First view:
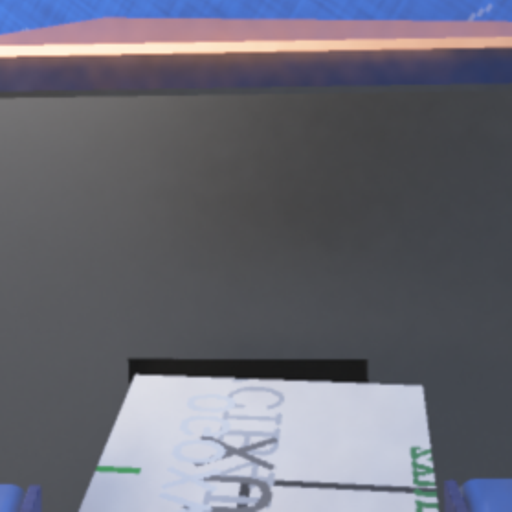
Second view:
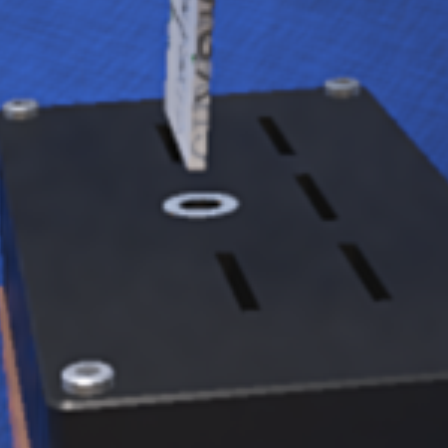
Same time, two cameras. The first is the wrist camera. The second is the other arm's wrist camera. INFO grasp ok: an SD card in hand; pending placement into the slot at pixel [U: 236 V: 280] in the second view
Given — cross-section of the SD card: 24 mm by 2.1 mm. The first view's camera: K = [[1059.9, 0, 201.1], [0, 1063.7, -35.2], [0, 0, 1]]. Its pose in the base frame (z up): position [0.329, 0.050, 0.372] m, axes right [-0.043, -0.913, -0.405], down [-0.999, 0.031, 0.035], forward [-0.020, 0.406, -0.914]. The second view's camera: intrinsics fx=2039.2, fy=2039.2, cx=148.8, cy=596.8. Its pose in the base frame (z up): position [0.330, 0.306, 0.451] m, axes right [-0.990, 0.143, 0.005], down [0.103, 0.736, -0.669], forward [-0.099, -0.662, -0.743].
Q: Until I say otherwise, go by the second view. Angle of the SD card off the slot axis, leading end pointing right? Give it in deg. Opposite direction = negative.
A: -5
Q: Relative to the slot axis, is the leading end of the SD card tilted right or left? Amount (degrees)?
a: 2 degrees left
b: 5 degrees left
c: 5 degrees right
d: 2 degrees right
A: b
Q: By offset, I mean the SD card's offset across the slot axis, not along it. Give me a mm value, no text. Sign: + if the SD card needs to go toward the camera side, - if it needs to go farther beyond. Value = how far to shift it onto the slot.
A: 2
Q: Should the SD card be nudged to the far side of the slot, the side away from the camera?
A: No
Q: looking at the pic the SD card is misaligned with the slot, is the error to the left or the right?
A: to the left
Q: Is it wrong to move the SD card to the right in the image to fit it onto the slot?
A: No
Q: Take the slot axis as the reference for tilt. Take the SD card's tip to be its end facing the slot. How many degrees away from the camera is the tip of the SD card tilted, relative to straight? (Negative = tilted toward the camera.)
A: 4°
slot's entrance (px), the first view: (247, 371)
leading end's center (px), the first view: (276, 391)
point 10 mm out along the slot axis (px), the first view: (244, 415)
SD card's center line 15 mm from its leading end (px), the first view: (261, 498)
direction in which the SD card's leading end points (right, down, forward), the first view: [0.14, -0.10, 0.98]
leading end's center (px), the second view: (183, 139)
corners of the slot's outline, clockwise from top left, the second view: (214, 253), (232, 251), (261, 310), (241, 311)
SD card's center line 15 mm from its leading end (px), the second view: (190, 27)
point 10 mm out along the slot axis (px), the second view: (235, 209)
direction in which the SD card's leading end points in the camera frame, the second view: [-0.04, 0.85, 0.53]
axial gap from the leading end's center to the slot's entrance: 19 mm
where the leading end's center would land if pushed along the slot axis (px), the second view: (188, 276)
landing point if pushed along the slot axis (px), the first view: (275, 310)
